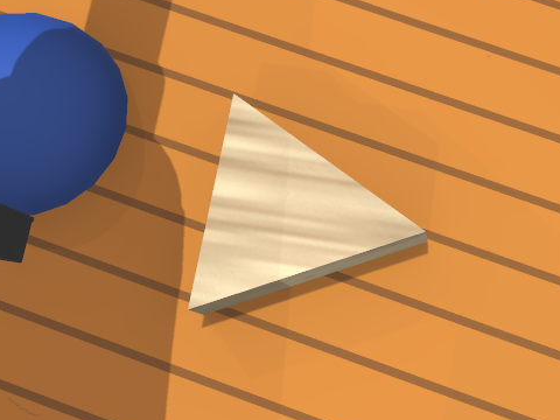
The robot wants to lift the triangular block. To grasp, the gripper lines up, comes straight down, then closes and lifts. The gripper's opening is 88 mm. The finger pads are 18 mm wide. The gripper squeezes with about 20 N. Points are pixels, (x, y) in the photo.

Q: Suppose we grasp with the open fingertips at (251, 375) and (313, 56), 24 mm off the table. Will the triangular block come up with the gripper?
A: No
